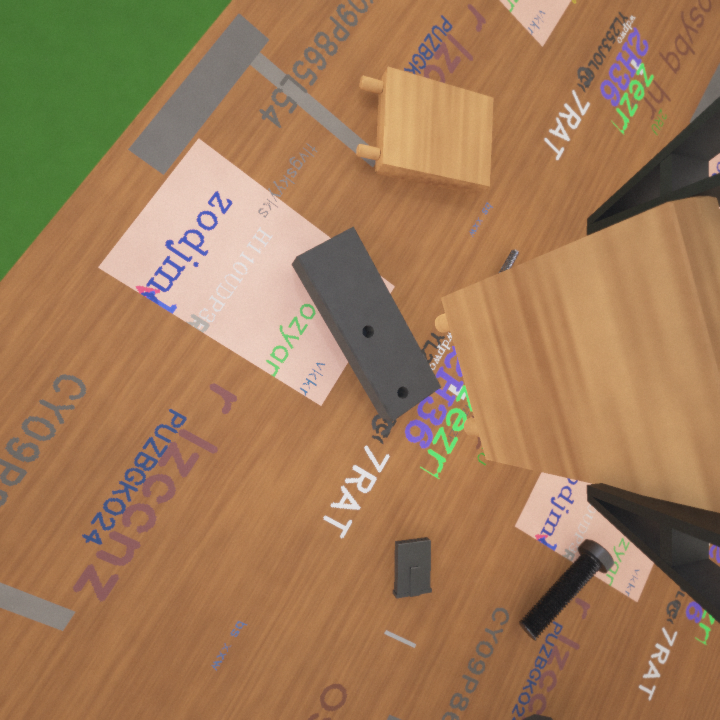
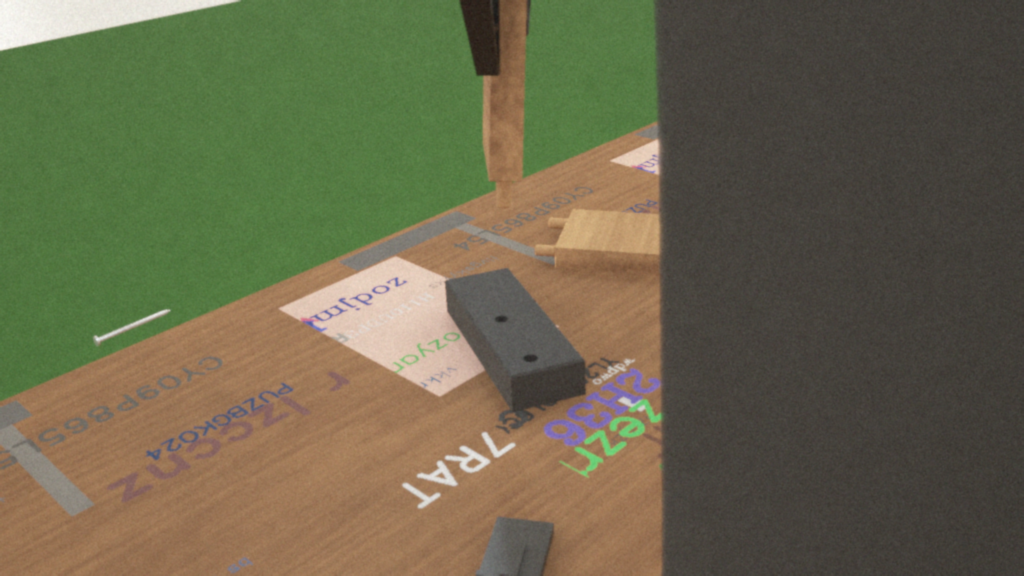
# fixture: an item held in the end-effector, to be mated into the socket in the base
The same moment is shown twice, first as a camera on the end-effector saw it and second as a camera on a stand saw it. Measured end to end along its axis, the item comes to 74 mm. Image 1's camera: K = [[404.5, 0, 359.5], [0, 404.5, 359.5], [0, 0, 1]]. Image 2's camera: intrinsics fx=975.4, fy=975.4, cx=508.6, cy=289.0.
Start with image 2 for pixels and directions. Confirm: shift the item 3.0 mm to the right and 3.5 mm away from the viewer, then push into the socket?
Not yet. Swing the item's back end 3.6° to the left and 3.8° toward the viewer, pivoting on its tip. Turn it 16.0° anticlockwise, as seen from its back end. Then make that move, and slide it straight in.

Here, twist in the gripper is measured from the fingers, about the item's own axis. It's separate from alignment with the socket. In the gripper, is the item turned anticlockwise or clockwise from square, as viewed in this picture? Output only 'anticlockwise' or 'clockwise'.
anticlockwise

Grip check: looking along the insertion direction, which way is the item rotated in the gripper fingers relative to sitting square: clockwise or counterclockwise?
Counterclockwise
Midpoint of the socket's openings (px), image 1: [385, 362]
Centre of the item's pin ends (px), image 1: [455, 375]
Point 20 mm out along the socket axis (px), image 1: [402, 362]
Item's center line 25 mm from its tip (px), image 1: [509, 370]
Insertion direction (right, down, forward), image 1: [-0.31, 0.00, 0.95]
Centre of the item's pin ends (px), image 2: [500, 191]
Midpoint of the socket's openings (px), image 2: [515, 337]
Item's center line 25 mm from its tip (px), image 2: [501, 126]
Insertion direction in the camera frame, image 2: [0.04, 0.88, 0.47]
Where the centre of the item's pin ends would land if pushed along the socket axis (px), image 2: [508, 342]
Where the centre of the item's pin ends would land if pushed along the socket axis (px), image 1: [381, 370]

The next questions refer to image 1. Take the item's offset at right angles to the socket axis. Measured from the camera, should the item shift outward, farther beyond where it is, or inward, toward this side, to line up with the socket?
Outward
